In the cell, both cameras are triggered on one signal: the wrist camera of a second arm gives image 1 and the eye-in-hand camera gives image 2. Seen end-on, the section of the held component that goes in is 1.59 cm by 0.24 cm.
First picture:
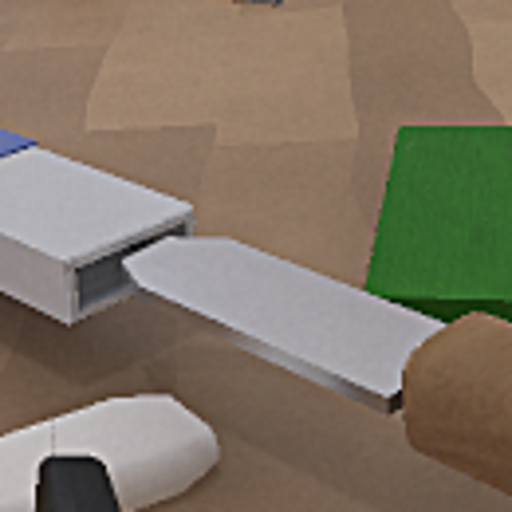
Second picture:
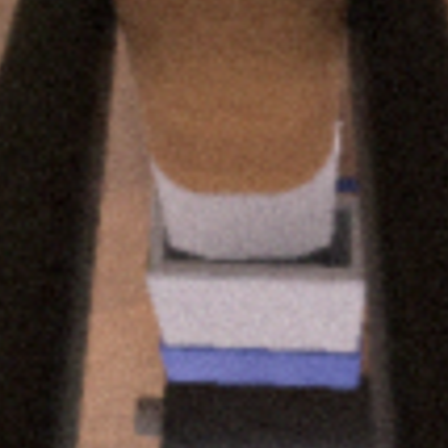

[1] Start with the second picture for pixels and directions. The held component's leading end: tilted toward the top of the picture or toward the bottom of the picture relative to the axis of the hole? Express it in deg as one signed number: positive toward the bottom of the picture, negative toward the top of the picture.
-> 0

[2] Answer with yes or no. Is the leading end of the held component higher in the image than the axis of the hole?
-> no

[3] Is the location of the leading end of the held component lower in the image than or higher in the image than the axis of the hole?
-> lower

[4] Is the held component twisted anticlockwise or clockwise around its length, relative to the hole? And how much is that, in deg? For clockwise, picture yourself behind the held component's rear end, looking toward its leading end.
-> 3° anticlockwise

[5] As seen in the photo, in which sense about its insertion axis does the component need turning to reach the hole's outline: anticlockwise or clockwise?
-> clockwise

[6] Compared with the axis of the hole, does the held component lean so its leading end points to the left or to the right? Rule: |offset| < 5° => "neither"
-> neither

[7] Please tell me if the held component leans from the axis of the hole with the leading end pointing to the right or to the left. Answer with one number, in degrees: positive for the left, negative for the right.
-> 0
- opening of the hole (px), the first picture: (134, 265)
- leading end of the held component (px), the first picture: (145, 252)
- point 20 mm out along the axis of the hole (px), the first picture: (238, 310)
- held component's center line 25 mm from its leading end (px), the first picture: (281, 310)
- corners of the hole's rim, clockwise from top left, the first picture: (75, 268), (186, 221), (189, 261), (79, 310)
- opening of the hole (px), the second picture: (258, 234)
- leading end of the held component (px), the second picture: (252, 252)
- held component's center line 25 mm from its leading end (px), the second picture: (248, 187)
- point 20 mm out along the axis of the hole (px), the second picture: (255, 183)
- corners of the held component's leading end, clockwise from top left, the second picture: (211, 247), (293, 245), (293, 257), (211, 259)
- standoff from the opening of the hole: 2 mm
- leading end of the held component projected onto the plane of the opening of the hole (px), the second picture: (252, 257)
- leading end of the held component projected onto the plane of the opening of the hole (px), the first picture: (135, 248)
